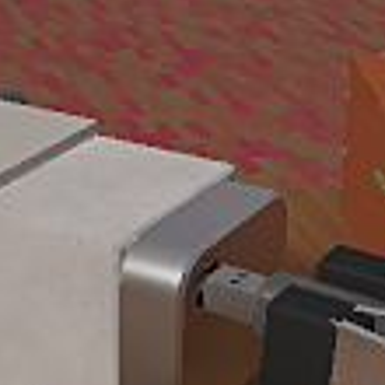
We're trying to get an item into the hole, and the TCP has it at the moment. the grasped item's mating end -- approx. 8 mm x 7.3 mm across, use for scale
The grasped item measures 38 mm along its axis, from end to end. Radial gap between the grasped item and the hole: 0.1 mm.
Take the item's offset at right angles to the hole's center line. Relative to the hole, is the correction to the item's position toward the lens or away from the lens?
Away from the lens
